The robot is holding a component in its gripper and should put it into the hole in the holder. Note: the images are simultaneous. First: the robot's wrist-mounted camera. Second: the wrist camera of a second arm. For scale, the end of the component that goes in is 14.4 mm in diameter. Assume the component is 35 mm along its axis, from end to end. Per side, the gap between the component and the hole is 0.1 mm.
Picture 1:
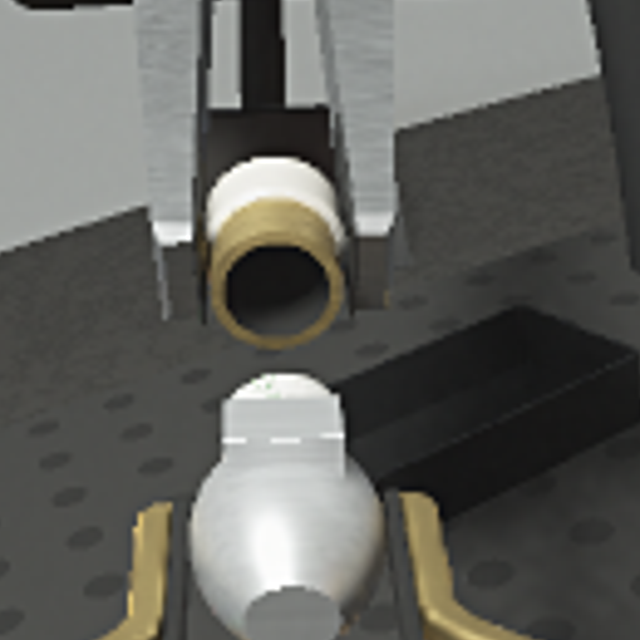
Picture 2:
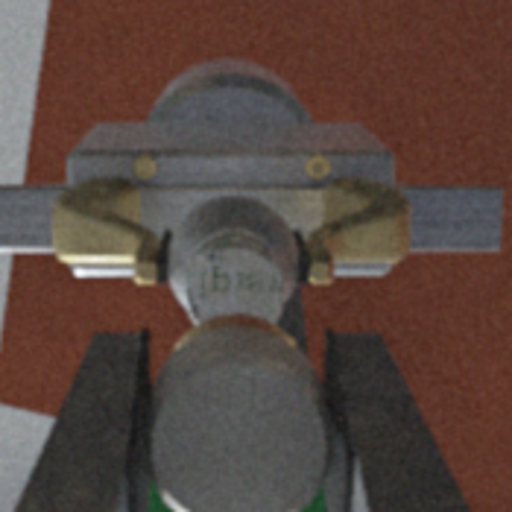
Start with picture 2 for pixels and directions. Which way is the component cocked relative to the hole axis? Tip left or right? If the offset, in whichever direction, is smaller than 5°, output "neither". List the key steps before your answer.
Tip at (234, 294)
30 mm back along its center line: (232, 252)
If it were straight, that would be at (232, 252)
The difference has a component of 0.0 px right
At about 5.98 px/mm, that's 0.0 / 5.98 = 0.0 mm
Its back end leans asin(0.0 / 30) = 0° that way
So: neither
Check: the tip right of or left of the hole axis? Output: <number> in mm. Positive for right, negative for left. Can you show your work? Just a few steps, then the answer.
Tip at (234, 294), hole at (236, 381)
Gap along the axis ≈ 22.8 mm
Pushed straight in, it lands at (236, 337)
Its miss has a component of 1.7 px right
Scale that way ≈ 7.87 px/mm
Offset = 1.7 / 7.87 = 0.2 mm
So: 0.2
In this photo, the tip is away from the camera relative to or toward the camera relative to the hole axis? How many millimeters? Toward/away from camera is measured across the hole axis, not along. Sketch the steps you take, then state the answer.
Tip at (234, 294), hole at (236, 381)
Gap along the axis ≈ 22.8 mm
Pushed straight in, it lands at (236, 337)
Its miss has a component of 44.1 px toward the camera
Scale that way ≈ 7.54 px/mm
Offset = 44.1 / 7.54 = 5.8 mm
So: toward, 5.8 mm
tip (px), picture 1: (282, 421)
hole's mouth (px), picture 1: (276, 291)
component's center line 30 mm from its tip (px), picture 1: (290, 585)
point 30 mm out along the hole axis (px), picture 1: (282, 414)
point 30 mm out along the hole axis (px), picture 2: (234, 321)
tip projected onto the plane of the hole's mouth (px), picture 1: (278, 329)
